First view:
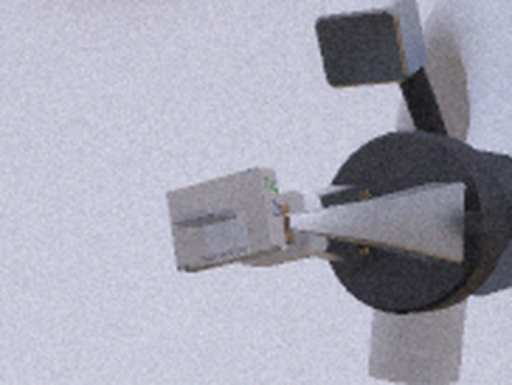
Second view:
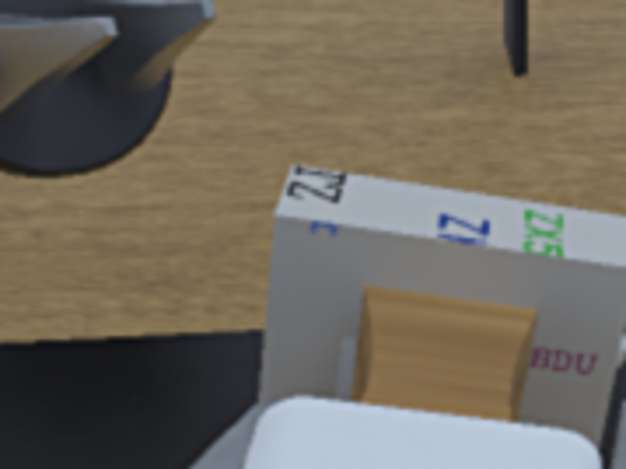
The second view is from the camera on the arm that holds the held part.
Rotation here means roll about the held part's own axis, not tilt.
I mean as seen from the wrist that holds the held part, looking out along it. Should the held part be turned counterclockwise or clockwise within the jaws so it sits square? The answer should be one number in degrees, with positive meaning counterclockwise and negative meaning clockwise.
13
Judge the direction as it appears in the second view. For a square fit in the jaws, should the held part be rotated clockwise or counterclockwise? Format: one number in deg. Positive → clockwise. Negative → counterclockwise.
-13
